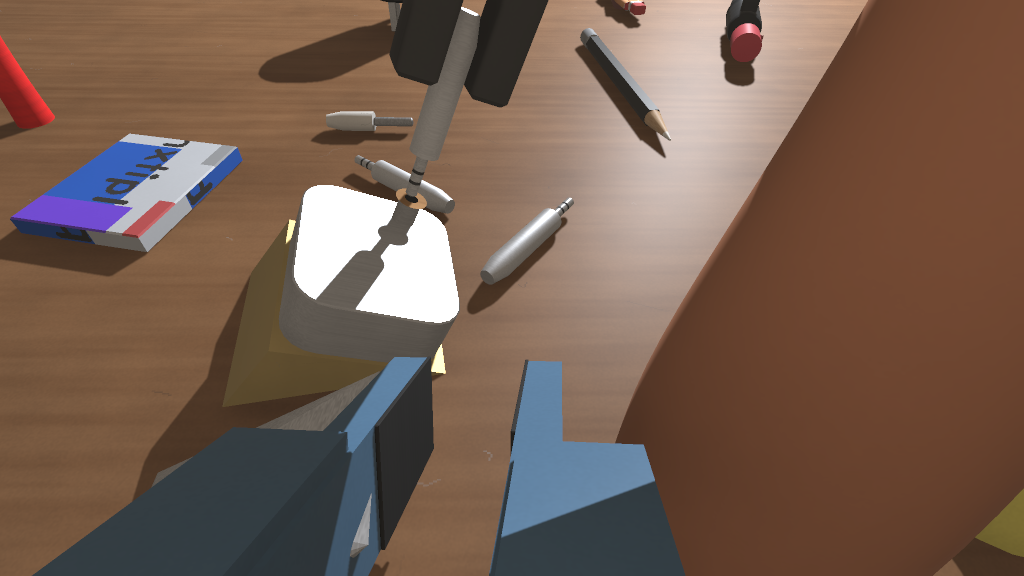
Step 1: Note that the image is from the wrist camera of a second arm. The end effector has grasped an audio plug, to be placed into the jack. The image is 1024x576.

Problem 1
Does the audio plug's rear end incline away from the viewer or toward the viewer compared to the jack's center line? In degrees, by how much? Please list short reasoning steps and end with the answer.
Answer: Tip at (410, 194)
50 mm back along its center line: (465, 25)
If it were straight, that would be at (476, 34)
The difference has a component of 4.2 px away from the viewer
At about 1.03 px/mm, that's 4.2 / 1.03 = 4.1 mm
Its rear end leans asin(4.1 / 50) = 5° that way, so its tip points toward the viewer
Final answer: Away, 5 degrees
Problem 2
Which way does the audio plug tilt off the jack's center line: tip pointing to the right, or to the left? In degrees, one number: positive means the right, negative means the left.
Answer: 4
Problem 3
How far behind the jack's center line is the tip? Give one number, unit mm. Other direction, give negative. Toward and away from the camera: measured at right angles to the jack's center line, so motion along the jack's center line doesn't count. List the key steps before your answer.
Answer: Tip at (410, 194), jack at (411, 198)
Gap along the axis ≈ 0.6 mm
Pushed straight in, it lands at (410, 196)
Its miss has a component of 1.9 px away from the viewer
Scale that way ≈ 1.73 px/mm
Offset = 1.9 / 1.73 = 1.1 mm
Final answer: 1.1
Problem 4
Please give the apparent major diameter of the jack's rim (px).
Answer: 14 px
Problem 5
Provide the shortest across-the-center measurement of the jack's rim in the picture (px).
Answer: 7 px
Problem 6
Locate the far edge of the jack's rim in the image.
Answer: (412, 195)
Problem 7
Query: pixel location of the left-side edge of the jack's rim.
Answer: (405, 195)
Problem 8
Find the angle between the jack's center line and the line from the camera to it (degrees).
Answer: 58 degrees
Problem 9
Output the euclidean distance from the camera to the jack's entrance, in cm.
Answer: 16.5 cm
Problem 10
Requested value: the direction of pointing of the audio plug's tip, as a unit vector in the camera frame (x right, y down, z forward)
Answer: [-0.38, 0.76, 0.52]
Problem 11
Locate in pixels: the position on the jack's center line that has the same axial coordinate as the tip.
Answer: (412, 197)
